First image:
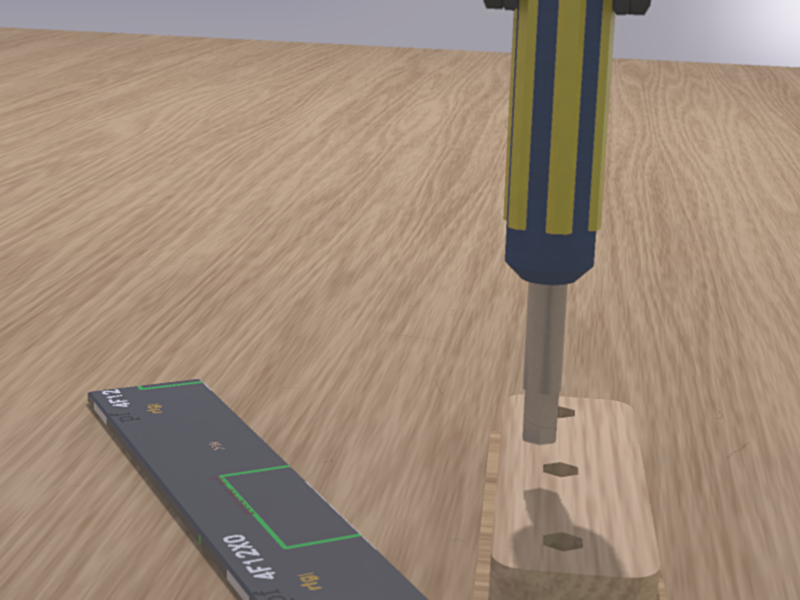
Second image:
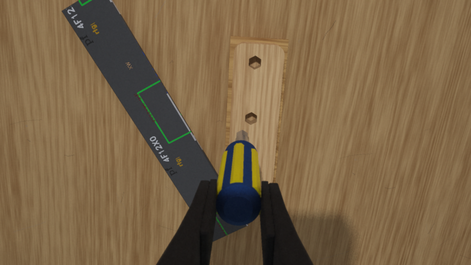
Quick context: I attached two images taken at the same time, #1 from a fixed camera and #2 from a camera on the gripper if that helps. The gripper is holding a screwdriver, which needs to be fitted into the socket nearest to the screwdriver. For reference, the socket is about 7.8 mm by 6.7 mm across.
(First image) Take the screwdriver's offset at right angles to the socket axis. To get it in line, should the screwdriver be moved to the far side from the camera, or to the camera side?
To the far side from the camera, 7.9 mm.

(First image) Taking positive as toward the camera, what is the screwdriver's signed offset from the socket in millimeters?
+7.9 mm

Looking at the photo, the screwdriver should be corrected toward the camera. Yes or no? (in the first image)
No

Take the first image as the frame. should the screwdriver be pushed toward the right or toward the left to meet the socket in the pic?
toward the right

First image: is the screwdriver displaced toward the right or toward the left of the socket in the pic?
toward the left
